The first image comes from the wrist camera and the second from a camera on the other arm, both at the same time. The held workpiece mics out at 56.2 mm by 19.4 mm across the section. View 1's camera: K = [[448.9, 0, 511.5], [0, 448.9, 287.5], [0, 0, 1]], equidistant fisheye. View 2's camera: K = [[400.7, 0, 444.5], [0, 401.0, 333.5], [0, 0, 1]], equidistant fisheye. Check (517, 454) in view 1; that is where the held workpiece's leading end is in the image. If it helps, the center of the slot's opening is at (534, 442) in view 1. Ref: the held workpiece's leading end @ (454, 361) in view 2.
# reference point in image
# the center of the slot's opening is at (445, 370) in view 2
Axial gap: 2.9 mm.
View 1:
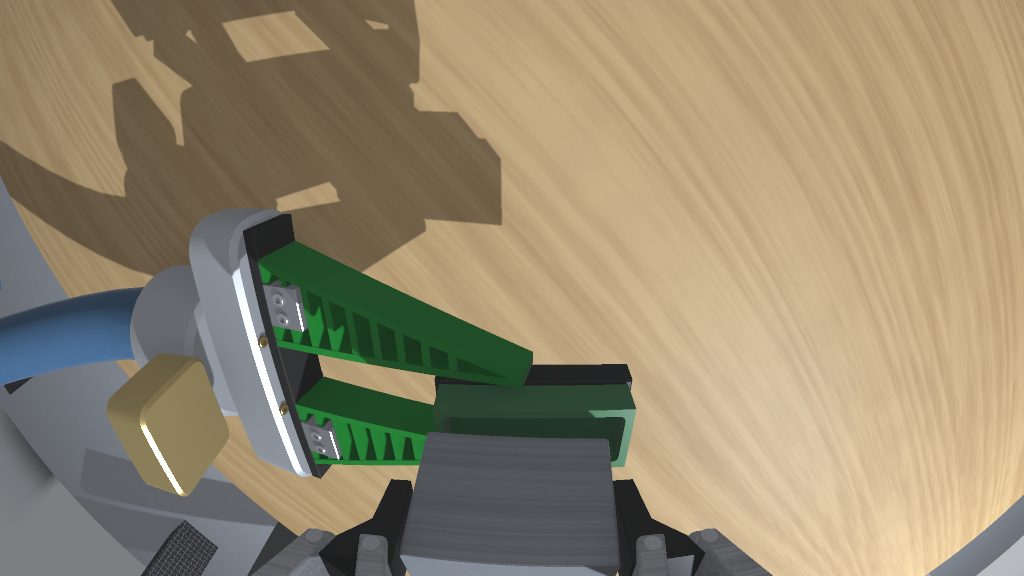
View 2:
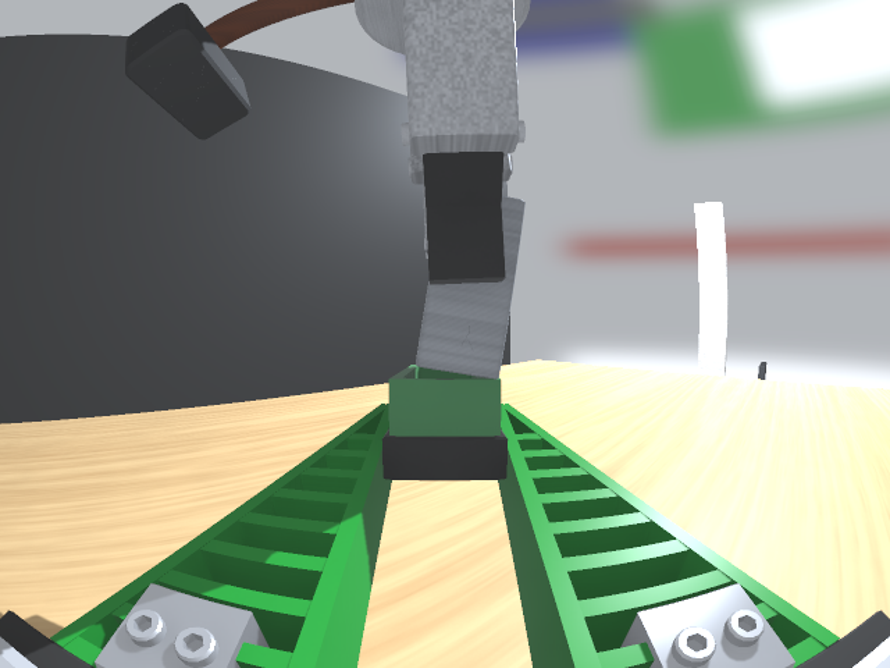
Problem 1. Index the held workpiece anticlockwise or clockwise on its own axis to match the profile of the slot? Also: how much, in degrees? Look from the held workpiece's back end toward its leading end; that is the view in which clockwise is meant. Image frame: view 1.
0°
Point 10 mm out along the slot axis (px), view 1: (535, 464)
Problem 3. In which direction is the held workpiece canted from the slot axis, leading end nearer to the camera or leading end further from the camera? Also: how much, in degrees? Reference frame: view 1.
9° nearer
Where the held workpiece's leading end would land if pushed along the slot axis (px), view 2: (454, 371)
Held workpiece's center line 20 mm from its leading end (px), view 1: (513, 508)
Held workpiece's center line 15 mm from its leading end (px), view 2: (463, 311)
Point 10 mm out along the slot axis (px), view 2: (445, 337)
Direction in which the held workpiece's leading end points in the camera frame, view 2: [-0.16, 0.99, 0.02]
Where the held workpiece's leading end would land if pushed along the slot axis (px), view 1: (517, 448)
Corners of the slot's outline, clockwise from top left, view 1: (442, 416), (626, 416), (617, 461), (448, 462)
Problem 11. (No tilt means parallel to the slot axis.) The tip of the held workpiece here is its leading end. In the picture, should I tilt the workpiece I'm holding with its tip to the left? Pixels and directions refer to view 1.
Yes
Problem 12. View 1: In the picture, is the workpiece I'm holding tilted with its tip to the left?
No
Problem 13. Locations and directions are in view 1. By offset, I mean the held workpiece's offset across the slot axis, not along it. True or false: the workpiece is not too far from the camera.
False
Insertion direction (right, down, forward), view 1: [0.01, -0.41, 0.91]
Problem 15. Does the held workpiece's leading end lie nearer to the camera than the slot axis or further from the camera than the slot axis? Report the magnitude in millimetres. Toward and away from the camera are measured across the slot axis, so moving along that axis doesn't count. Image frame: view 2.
5 mm nearer
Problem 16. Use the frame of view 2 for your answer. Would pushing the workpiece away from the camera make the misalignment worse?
No
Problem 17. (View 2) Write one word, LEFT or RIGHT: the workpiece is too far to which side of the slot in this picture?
RIGHT
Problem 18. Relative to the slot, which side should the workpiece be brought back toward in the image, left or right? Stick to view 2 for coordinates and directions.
Left
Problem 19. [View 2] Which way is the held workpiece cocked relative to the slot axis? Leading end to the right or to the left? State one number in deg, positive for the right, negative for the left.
-9
